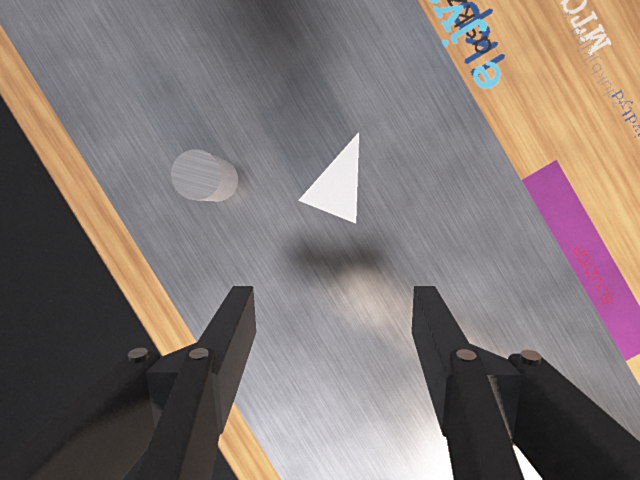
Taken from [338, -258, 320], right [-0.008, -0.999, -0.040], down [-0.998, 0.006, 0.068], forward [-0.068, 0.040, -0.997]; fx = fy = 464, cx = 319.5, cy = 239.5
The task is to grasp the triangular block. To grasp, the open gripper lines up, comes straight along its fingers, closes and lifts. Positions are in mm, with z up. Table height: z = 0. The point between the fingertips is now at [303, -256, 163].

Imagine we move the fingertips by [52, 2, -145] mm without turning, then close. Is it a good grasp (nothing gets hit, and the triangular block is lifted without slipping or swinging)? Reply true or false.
true
